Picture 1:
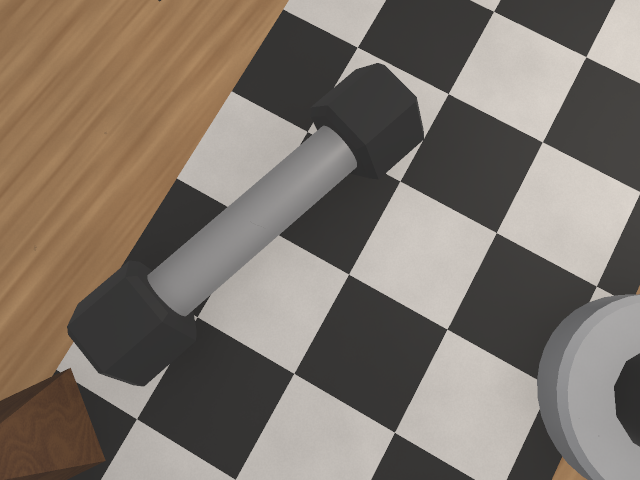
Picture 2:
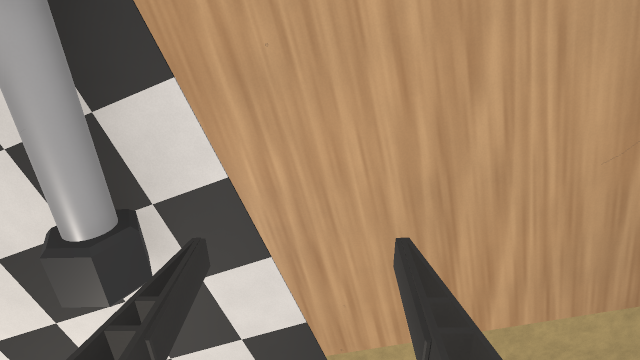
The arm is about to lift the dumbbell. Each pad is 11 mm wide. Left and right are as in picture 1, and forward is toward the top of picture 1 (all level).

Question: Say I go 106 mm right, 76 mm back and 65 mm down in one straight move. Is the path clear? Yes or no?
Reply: No
